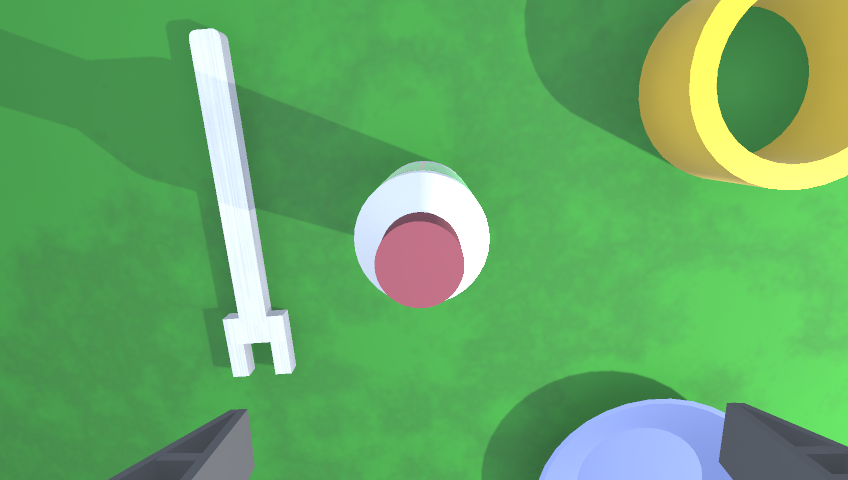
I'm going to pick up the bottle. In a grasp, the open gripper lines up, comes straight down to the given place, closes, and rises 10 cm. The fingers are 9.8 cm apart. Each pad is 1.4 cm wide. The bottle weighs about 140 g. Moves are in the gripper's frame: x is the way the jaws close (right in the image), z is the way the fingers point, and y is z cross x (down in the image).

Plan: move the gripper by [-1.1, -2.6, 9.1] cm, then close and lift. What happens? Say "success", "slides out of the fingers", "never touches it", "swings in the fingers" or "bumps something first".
success
